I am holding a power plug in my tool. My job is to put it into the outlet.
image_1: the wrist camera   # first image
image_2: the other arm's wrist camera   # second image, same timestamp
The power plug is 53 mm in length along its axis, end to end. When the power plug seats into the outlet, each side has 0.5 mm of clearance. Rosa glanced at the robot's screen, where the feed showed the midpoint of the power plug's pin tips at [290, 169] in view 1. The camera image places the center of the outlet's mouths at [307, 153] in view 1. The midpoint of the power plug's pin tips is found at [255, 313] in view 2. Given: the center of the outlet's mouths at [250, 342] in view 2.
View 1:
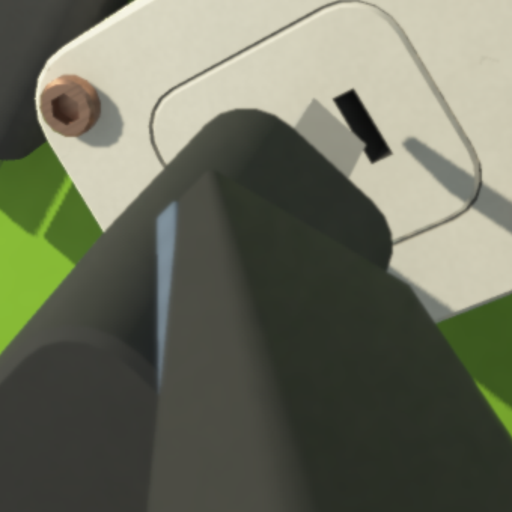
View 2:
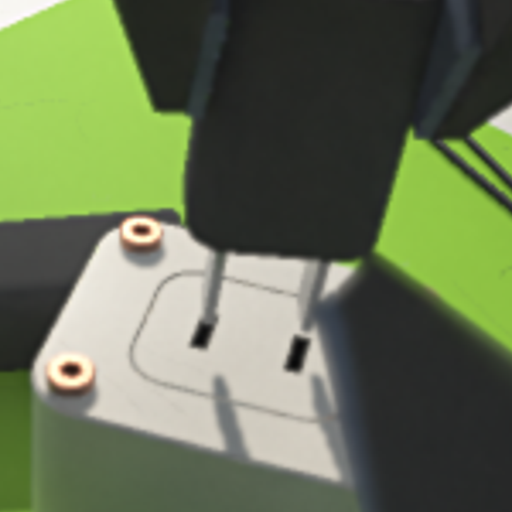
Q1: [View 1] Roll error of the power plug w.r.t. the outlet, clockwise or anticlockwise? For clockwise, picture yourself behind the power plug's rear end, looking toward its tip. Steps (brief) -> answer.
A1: Across its tip, its midline runs from [265, 146] to [315, 192]
Matched to the outlet, that would run from [272, 140] to [308, 197]
So it's rolled about 17° anticlockwise
Answer: anticlockwise

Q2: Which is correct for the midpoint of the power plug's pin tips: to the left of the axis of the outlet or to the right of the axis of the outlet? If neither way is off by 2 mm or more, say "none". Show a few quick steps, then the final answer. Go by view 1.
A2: Tip at [290, 169], outlet at [307, 153]
Gap along the axis ≈ 4.9 mm
Pushed straight in, it lands at [305, 150]
Its miss has a component of 1.6 px to the left
Scale that way ≈ 10.17 px/mm
Offset = 1.6 / 10.17 = 0.2 mm
Answer: none

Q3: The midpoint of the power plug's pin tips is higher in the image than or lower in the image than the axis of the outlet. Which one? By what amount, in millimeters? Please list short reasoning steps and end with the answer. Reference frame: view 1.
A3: Tip at [290, 169], outlet at [307, 153]
Gap along the axis ≈ 4.9 mm
Pushed straight in, it lands at [305, 150]
Its miss has a component of 2.6 px toward the top of the picture
Scale that way ≈ 9.65 px/mm
Offset = 2.6 / 9.65 = 0.3 mm
Answer: 0.3 mm higher

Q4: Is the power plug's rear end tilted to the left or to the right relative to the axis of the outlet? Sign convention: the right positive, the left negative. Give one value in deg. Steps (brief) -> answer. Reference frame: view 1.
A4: Tip at [290, 169]
50 mm back along its center line: [90, 493]
If it were straight, that would be at [41, 480]
The difference has a component of 50.2 px to the right
At about 15.71 px/mm, that's 50.2 / 15.71 = 3.2 mm
Its rear end leans asin(3.2 / 50) = 4° that way, so its tip points to the left
Answer: 4
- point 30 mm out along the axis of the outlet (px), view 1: [194, 295]
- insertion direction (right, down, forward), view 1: [0.39, -0.27, 0.88]
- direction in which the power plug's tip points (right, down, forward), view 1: [0.33, -0.28, 0.90]
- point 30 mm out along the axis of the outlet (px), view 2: [279, 154]
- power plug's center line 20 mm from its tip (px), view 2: [282, 194]
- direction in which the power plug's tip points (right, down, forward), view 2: [-0.08, 0.70, 0.71]
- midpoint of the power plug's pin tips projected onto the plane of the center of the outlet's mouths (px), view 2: [251, 340]
